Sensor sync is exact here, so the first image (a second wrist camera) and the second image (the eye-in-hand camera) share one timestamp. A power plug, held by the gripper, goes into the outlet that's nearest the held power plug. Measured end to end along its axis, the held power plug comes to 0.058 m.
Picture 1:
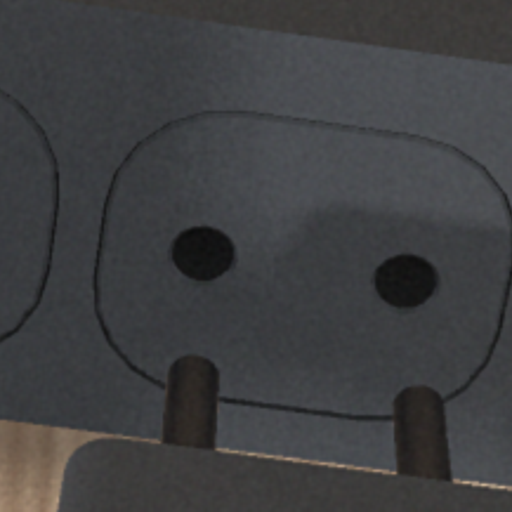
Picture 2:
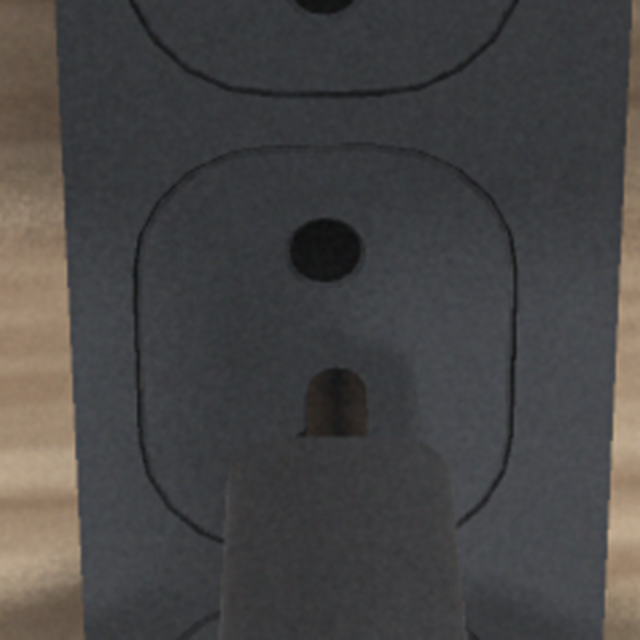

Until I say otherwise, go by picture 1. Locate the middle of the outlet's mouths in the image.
(304, 270)
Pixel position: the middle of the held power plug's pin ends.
(306, 388)
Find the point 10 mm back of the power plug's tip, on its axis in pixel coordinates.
(306, 461)
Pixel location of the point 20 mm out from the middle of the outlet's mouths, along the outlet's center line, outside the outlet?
(305, 395)
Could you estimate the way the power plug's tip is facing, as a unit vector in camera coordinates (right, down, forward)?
[0.00, -0.35, 0.94]
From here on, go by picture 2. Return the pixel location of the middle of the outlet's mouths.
(325, 357)
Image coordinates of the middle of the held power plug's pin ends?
(336, 501)
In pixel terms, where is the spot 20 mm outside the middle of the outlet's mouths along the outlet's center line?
(327, 501)
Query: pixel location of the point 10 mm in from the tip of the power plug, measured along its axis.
(338, 585)
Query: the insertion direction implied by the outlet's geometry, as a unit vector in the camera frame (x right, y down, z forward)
[-0.02, -0.36, 0.93]
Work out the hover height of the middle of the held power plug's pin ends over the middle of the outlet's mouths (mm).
20.0 mm
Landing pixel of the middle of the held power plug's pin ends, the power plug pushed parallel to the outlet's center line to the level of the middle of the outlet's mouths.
(333, 356)
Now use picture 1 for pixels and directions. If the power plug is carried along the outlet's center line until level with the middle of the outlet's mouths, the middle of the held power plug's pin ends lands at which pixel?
(305, 264)
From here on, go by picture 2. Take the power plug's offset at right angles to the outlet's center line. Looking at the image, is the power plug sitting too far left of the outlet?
No
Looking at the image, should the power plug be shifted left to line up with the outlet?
Yes
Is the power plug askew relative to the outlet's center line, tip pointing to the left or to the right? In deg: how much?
0.0°
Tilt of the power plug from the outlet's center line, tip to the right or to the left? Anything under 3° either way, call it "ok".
ok
